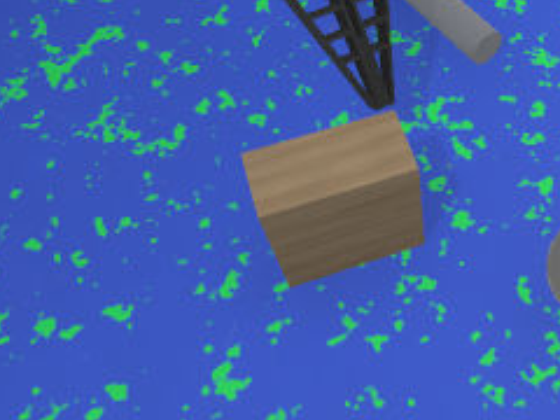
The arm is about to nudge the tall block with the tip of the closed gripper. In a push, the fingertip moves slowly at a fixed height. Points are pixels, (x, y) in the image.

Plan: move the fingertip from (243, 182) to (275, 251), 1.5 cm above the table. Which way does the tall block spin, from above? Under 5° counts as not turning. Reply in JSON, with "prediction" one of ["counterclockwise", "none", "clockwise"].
{"prediction": "counterclockwise"}
